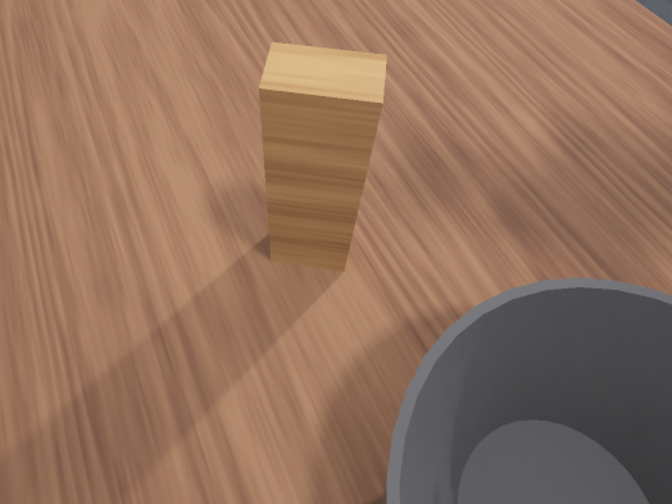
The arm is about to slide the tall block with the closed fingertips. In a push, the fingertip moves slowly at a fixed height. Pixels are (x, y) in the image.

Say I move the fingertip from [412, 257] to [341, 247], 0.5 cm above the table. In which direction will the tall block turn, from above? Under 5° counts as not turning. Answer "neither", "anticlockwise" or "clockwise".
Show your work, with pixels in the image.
In the image, it goes mostly left.
The center of mass is at [315, 181]. Projected to the push's height, it's at [310, 243].
The push's line passes through the center of mass.
Pushing left, through the center of mass, slides it with almost no turn.
Answer: neither
